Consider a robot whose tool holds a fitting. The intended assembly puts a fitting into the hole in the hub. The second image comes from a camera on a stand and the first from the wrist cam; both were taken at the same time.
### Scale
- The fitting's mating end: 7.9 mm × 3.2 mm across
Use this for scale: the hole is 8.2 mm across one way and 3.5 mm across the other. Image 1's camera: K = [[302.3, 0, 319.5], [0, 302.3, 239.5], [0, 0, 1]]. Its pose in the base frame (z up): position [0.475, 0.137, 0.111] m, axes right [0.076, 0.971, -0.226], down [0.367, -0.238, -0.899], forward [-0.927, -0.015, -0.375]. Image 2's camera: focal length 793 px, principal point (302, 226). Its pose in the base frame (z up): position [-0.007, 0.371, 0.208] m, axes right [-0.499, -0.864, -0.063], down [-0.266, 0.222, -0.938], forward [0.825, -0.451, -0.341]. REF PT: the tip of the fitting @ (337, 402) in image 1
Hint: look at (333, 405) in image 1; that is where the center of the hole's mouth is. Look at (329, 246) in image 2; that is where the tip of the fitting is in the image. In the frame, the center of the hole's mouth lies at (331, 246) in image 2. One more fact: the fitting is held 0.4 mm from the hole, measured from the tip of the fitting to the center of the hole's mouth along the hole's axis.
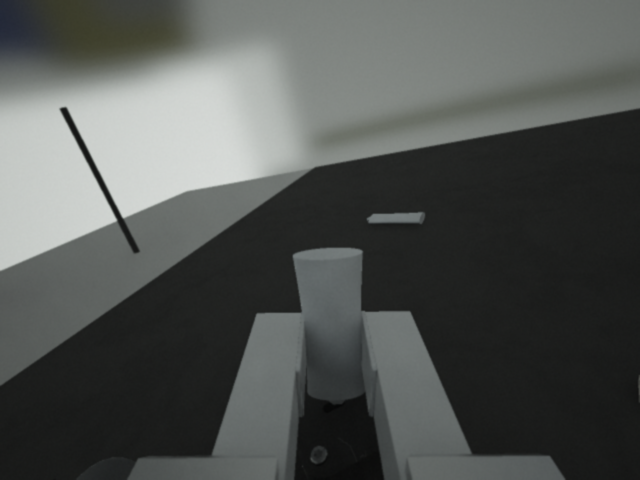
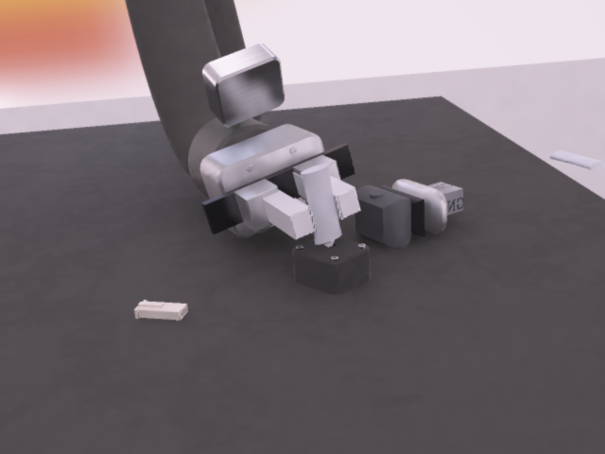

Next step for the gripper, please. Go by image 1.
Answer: Swing the fitting's top 9.5 deg left, pivoting on its leading end. Roll it 19.8 deg counterclockwise, as seen from its top. Move the fitting 1.4 mm left. Then guide it straight in.
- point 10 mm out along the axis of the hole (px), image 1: (327, 383)
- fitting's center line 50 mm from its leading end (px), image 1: (328, 268)
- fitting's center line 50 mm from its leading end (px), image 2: (316, 175)
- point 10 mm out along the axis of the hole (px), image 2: (330, 231)
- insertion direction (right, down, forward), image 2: [0.06, 0.94, 0.34]
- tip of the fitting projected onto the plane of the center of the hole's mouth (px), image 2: (329, 246)
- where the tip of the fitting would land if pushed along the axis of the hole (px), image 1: (337, 403)
